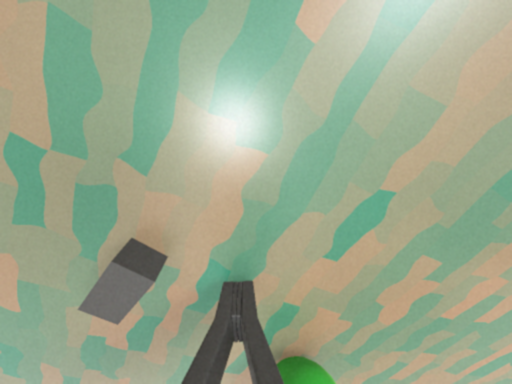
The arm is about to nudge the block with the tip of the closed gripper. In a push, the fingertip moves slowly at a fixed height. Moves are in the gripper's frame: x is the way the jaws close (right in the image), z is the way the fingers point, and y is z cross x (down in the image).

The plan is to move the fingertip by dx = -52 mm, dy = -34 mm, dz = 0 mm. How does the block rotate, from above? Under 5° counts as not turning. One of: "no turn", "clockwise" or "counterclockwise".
counterclockwise

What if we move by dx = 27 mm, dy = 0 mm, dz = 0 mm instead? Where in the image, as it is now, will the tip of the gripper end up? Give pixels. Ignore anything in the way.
(281, 292)

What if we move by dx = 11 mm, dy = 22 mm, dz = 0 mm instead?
(257, 315)
